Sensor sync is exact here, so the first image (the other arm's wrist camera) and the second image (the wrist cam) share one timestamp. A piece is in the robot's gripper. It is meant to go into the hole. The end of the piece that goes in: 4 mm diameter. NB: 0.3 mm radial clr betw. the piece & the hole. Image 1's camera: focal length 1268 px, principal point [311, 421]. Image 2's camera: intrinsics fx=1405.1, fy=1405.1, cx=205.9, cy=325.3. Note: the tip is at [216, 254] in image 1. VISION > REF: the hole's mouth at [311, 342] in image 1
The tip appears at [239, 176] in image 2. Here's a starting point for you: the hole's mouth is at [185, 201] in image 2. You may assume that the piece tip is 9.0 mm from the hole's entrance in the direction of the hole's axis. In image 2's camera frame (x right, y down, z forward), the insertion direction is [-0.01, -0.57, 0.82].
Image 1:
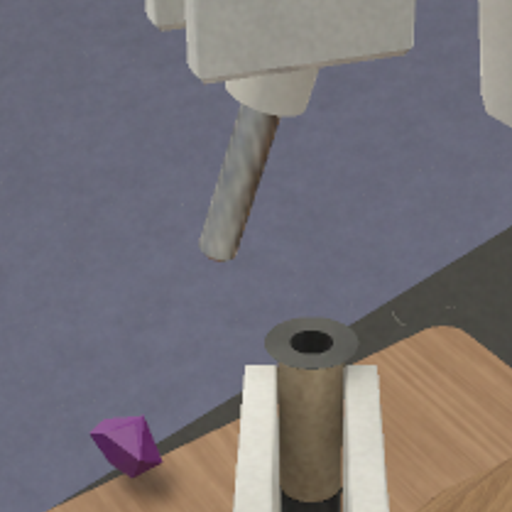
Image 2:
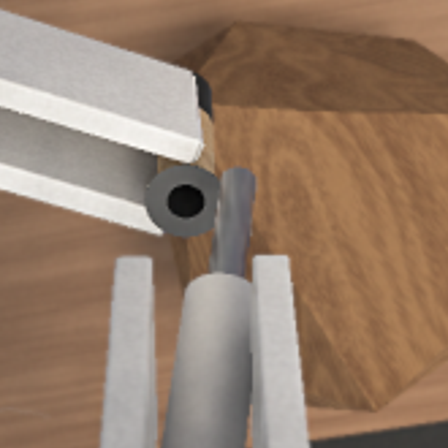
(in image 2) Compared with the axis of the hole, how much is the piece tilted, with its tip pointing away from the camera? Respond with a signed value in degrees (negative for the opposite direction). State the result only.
-16
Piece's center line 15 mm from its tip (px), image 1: [256, 123]
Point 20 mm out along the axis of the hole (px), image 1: [312, 167]
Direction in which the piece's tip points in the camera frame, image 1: [-0.30, 0.75, 0.59]
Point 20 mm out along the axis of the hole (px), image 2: [185, 293]
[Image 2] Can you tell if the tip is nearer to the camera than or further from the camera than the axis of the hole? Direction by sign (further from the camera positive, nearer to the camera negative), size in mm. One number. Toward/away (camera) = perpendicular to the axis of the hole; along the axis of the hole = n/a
-8.0
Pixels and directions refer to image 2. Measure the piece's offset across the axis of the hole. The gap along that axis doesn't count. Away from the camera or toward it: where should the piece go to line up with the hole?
Away from it
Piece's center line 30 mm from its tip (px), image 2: [210, 392]
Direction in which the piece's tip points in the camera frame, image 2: [0.11, -0.77, 0.63]
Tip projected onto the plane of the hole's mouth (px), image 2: [237, 139]
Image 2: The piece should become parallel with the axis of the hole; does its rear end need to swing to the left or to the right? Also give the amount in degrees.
Right, 7°
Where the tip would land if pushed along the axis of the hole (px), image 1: [219, 327]
